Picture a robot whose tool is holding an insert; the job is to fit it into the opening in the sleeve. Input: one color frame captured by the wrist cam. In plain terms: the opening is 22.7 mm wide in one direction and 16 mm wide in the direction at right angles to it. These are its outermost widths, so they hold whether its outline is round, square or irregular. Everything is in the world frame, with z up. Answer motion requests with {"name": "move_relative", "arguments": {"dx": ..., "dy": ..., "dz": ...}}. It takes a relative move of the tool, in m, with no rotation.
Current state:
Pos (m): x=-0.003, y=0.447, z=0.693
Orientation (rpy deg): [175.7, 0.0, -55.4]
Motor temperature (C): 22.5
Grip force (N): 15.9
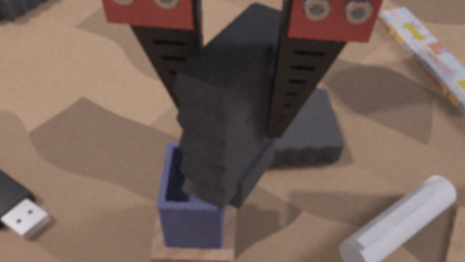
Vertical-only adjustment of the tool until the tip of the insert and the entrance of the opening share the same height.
{"name": "move_relative", "arguments": {"dx": 0.000, "dy": 0.000, "dz": -0.002}}
